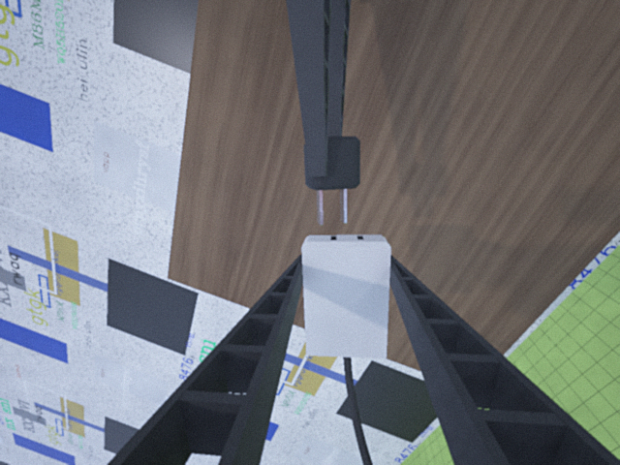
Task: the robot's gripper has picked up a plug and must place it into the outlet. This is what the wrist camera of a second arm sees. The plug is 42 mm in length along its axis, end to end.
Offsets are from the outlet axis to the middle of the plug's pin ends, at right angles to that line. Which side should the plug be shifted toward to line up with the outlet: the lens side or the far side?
the lens side

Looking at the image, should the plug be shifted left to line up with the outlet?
No

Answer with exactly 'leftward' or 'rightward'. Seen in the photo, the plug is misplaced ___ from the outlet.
leftward

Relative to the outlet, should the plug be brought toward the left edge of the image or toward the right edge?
It should be brought toward the right edge.
